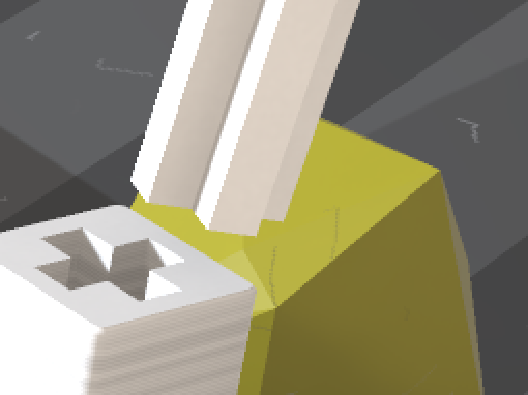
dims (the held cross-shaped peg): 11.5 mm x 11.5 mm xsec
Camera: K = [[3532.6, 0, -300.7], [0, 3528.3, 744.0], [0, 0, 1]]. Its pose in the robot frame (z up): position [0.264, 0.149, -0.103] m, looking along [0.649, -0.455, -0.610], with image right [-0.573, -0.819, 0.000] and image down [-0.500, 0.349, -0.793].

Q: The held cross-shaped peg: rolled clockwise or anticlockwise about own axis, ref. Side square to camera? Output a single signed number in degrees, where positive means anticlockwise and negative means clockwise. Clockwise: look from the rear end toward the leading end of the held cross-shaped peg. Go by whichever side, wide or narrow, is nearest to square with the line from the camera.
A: 26
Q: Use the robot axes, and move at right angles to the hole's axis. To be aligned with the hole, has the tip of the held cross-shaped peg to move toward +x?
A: Yes
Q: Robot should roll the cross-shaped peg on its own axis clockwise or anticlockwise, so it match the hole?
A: anticlockwise
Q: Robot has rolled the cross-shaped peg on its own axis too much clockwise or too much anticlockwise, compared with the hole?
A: clockwise
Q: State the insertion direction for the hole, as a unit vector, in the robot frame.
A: [0.00, 0.11, -0.99]
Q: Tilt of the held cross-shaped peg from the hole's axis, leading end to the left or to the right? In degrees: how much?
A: Left, 8°
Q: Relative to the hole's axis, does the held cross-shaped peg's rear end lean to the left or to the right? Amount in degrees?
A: Right, 8°
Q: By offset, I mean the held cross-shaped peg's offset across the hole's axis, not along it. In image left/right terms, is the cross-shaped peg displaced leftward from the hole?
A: No
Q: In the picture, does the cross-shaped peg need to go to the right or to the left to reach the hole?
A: It needs to go to the left.
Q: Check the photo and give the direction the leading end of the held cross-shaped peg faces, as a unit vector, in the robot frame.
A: [0.04, 0.25, -0.97]
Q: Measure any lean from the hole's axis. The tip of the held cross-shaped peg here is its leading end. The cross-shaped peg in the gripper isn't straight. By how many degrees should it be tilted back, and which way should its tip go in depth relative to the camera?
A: 4°, tip away from the camera
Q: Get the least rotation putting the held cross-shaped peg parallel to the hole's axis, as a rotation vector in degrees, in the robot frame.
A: [-8, 2, 0]
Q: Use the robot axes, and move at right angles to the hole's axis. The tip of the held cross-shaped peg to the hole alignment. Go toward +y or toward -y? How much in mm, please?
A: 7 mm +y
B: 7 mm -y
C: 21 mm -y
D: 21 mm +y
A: A
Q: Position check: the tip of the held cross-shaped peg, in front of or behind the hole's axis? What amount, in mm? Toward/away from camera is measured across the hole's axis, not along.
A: Behind, 4 mm
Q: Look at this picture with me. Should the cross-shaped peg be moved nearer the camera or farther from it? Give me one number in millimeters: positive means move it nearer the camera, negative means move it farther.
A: +4 mm
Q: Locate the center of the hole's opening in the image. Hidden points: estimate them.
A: (110, 263)
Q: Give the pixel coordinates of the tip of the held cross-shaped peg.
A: (207, 201)
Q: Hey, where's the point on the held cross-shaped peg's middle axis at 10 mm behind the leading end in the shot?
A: (247, 80)
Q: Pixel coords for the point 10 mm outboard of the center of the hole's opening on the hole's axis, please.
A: (130, 144)
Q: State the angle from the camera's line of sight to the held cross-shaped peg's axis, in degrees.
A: 71°
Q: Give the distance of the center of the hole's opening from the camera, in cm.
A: 27.7 cm
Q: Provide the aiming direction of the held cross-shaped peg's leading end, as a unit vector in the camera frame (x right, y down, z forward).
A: [-0.23, 0.83, 0.50]
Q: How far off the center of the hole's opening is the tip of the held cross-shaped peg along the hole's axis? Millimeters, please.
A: 5 mm
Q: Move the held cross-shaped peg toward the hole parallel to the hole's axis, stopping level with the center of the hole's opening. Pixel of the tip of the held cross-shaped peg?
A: (197, 254)
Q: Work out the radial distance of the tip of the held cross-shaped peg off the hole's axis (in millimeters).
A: 8 mm
